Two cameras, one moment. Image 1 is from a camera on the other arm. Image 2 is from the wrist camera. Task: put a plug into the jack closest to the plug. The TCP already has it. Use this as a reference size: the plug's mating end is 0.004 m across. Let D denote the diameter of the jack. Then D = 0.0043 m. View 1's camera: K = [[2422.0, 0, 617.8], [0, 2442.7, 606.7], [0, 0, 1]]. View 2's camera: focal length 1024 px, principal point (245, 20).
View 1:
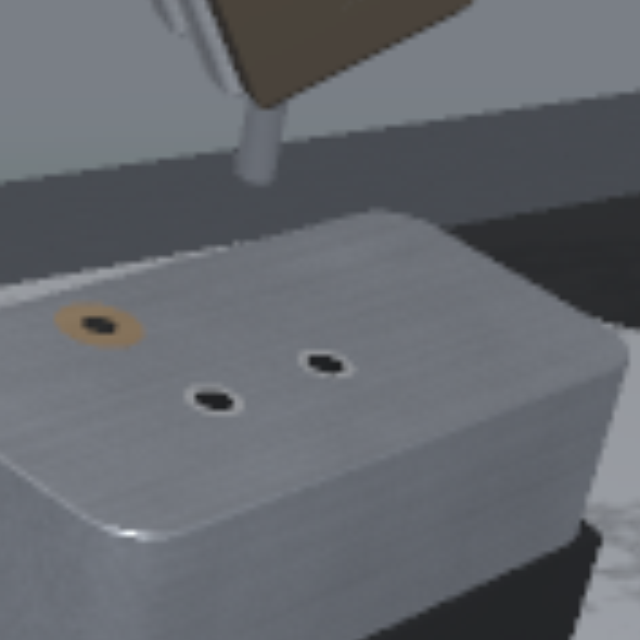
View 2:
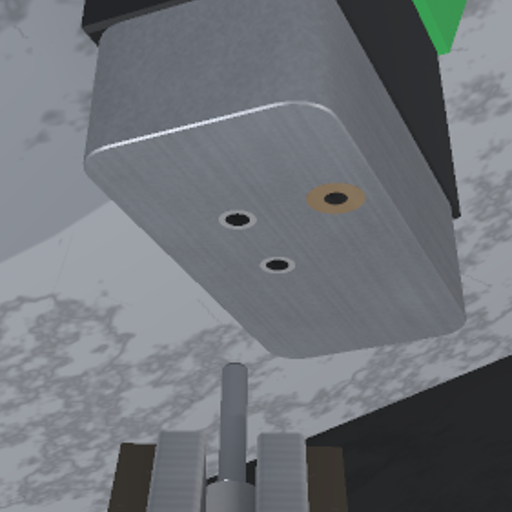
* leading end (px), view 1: (252, 179)
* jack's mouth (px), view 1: (214, 400)
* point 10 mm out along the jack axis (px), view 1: (231, 317)
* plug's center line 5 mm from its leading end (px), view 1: (261, 134)
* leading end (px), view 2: (235, 365)
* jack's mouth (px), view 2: (237, 219)
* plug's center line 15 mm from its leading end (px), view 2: (232, 467)
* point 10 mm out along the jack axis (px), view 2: (236, 273)
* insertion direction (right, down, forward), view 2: [0.01, -0.76, 0.65]
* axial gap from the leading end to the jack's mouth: 25.9 mm
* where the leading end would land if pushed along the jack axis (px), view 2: (237, 217)
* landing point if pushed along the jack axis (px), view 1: (208, 400)
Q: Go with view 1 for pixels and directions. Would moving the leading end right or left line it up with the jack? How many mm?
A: right, 0.6 mm
